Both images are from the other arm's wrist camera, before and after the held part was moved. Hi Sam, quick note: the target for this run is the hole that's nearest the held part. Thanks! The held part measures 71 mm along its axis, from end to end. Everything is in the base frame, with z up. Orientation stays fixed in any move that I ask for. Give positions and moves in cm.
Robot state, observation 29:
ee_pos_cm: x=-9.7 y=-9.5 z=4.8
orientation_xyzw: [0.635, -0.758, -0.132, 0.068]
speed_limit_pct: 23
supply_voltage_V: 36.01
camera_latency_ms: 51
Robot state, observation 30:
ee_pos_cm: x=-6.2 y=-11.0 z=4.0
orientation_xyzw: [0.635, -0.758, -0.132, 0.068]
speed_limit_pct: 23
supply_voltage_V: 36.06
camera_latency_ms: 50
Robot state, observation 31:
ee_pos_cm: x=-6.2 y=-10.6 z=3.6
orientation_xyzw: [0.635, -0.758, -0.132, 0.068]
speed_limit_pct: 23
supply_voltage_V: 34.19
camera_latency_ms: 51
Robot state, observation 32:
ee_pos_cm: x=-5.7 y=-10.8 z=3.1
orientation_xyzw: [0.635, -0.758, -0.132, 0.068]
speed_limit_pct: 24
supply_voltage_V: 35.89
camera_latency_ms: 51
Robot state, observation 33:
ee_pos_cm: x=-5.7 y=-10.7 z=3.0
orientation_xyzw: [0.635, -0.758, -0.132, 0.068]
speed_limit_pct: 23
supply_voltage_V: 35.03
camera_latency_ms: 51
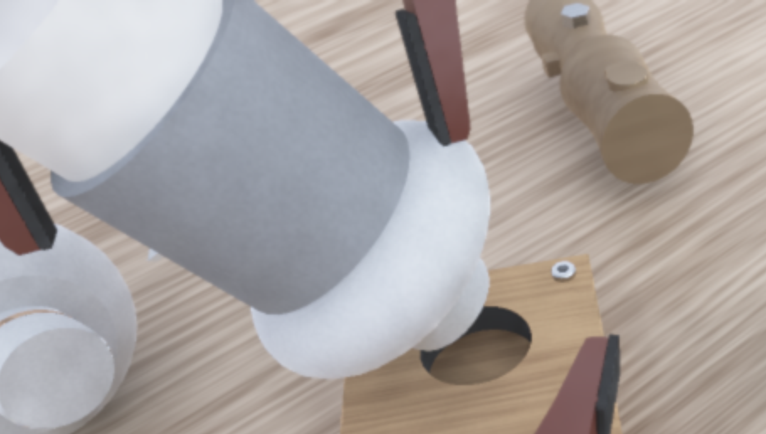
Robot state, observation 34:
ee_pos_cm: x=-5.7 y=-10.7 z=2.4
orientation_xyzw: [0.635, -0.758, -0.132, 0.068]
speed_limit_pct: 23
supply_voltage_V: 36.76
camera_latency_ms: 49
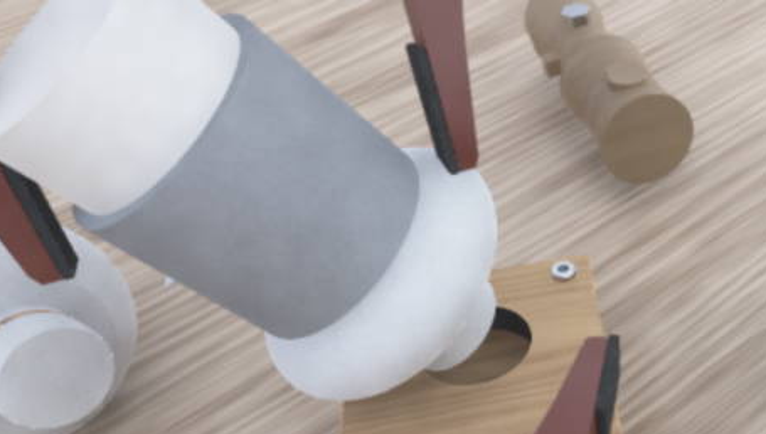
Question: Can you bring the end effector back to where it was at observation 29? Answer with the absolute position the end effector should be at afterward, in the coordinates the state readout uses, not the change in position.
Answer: x=-9.7 y=-9.5 z=4.8
